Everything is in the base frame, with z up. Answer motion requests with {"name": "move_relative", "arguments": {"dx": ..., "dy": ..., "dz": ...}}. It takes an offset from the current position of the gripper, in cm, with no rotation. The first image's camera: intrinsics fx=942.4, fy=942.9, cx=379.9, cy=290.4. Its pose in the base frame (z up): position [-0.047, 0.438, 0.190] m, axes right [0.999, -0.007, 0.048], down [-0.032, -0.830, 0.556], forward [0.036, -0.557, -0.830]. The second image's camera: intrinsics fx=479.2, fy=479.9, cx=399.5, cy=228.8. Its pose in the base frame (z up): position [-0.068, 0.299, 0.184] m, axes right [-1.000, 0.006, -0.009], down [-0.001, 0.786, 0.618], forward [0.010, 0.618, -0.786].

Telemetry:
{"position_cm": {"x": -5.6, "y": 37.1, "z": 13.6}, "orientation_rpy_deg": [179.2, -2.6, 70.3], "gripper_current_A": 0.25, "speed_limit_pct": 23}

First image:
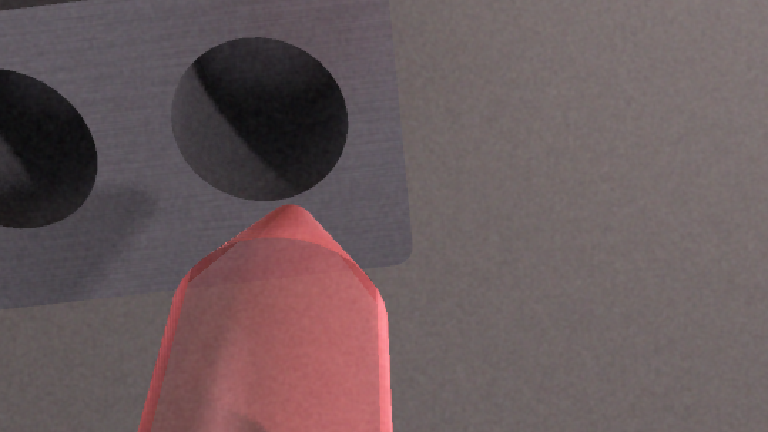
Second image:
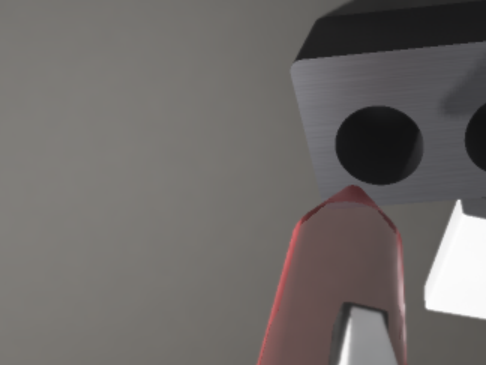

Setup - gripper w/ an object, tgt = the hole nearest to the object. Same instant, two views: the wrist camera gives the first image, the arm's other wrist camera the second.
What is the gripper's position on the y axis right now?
37.1
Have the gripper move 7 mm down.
{"name": "move_relative", "arguments": {"dx": 0.0, "dy": 0.0, "dz": -0.7}}
